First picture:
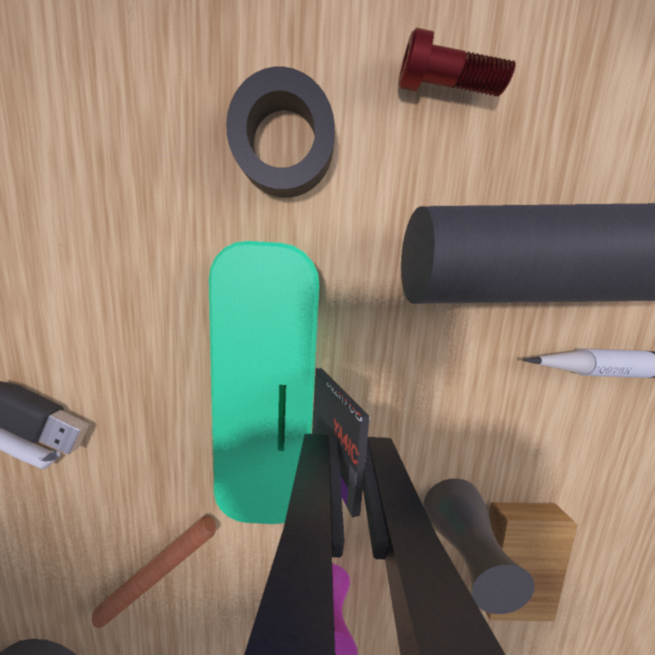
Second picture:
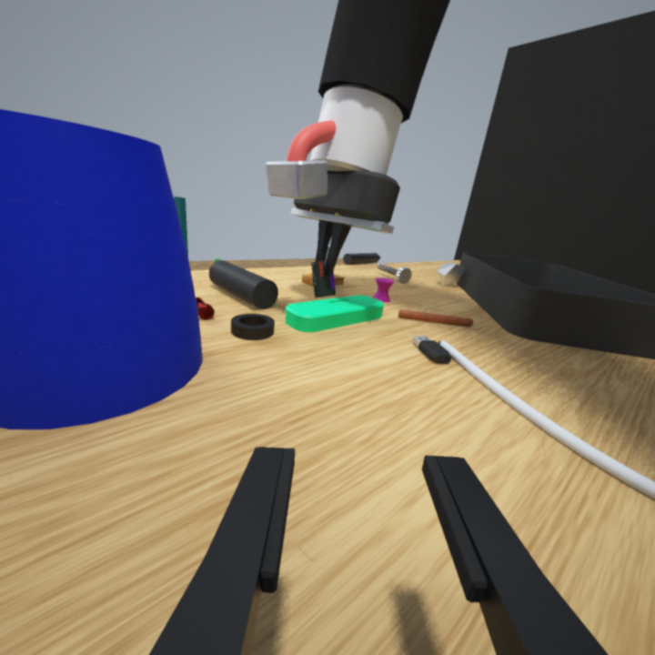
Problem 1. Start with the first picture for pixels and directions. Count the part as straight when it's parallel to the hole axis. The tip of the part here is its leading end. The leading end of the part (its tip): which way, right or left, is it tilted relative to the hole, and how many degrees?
Left, 17.9°

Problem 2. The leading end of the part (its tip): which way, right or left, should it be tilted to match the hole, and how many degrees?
Right, 17.9°

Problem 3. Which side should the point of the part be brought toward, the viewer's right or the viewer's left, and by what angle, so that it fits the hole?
The viewer's right, 17.9°

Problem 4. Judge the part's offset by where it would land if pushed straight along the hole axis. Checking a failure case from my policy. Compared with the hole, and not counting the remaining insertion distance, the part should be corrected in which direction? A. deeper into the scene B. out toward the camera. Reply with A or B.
A

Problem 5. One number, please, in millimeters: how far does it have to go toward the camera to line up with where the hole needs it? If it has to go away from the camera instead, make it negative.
-8 mm

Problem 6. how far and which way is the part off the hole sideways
10 mm right
